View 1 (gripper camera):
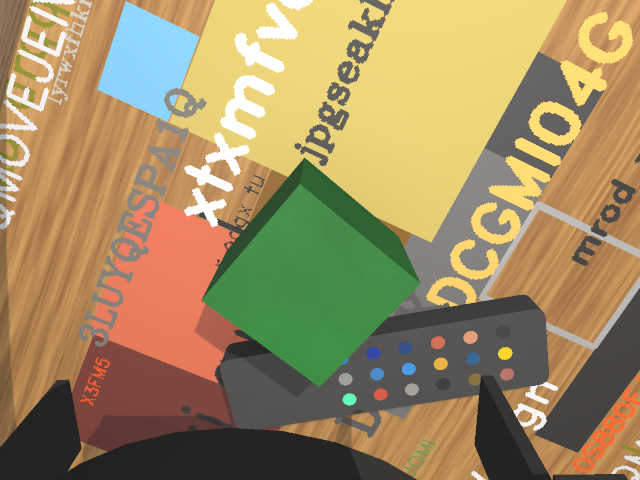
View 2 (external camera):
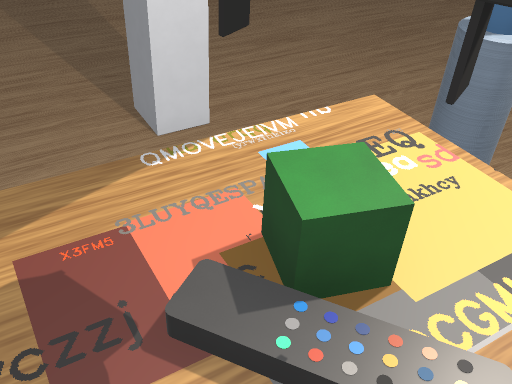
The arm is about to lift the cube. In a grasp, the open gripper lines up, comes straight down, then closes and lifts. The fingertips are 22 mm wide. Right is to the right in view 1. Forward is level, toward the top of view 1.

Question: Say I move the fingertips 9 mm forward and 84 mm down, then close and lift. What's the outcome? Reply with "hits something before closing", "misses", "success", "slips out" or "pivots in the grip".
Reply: success

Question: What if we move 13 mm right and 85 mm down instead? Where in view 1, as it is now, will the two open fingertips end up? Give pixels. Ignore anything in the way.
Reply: (193, 289) and (450, 287)

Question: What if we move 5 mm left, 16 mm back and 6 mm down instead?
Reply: (78, 448) and (449, 444)
